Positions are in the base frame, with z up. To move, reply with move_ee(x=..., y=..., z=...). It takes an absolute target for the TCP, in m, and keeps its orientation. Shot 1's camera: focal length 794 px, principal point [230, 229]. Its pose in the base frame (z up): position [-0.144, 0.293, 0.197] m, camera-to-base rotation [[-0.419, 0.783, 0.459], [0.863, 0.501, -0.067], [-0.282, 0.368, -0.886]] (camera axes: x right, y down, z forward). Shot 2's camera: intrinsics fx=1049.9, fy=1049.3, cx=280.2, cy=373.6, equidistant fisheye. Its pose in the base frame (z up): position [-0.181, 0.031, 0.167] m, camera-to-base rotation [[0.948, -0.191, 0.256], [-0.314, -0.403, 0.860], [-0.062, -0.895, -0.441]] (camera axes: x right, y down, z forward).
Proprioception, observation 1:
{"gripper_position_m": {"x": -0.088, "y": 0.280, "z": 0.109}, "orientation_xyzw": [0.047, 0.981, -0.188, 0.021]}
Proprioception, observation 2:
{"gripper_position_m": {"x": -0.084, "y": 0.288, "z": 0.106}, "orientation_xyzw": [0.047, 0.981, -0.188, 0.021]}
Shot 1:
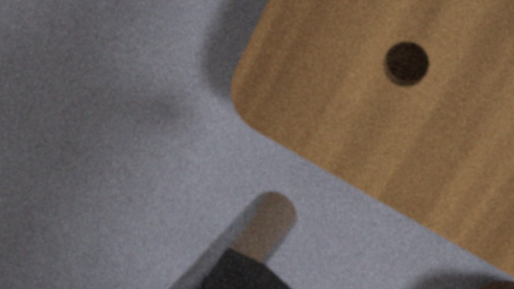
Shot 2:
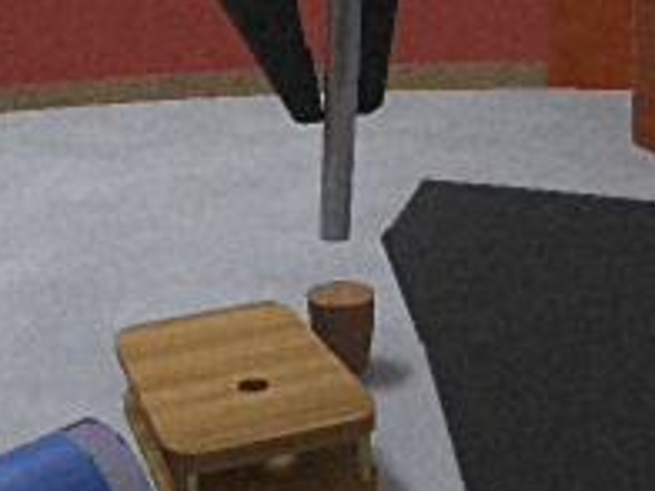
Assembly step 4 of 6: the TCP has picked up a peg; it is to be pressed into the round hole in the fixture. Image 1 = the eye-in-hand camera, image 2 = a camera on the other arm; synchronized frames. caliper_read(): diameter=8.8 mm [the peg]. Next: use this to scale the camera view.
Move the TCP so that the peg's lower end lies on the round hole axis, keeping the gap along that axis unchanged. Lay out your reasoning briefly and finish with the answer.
Now at {"x": -0.084, "y": 0.288, "z": 0.106}
Move by {"x": -0.025, "y": 0.007, "z": 0.000}
x: -0.084 - 0.025 = -0.109
y: 0.288 + 0.007 = 0.295
z: 0.106 + 0.000 = 0.106
Answer: move_ee(x=-0.109, y=0.295, z=0.106)
